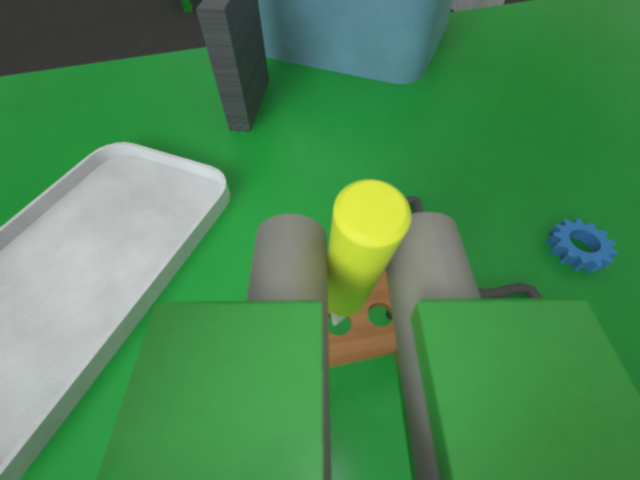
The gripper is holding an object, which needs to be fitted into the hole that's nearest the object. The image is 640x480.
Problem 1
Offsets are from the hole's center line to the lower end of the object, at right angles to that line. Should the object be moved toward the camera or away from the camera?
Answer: away from the camera
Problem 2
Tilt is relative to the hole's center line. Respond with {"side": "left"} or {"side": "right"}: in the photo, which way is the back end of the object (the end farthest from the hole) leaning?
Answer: {"side": "right"}
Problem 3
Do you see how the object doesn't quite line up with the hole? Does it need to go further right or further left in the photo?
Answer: It needs to go further right.
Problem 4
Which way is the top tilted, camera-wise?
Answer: Toward the camera.
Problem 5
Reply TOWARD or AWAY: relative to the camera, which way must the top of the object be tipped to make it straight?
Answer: AWAY
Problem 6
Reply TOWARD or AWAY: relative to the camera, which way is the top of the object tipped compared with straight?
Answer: TOWARD
